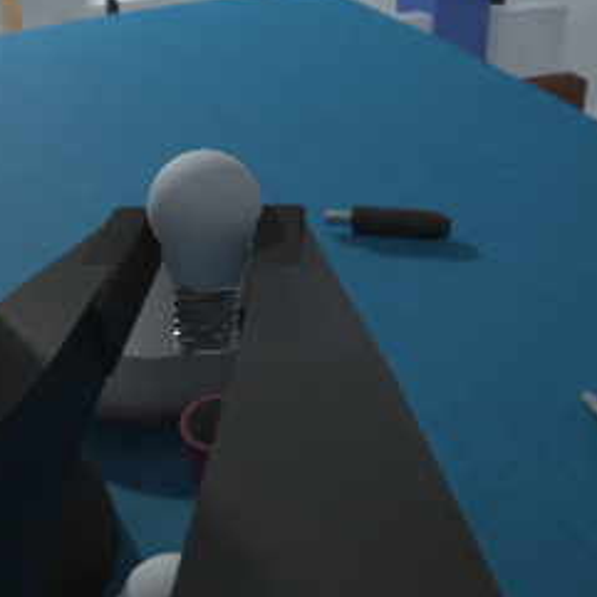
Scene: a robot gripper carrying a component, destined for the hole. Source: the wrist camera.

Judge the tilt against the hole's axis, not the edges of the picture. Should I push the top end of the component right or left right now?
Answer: Left

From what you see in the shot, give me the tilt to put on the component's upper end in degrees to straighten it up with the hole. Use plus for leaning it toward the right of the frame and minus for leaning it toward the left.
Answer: -6°

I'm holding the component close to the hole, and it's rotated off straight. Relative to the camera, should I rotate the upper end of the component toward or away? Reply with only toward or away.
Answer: toward

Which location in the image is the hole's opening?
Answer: [219, 421]

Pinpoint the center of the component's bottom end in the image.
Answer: [207, 346]

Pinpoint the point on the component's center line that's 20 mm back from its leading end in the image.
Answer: [205, 251]

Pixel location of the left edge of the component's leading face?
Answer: [174, 347]

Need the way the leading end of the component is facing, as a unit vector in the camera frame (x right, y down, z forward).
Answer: [-0.01, 0.99, 0.13]

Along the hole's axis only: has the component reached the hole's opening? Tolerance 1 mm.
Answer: No

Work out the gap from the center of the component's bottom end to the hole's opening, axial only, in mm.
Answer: 21.6

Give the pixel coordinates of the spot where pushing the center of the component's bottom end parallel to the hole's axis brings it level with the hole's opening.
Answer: [217, 417]
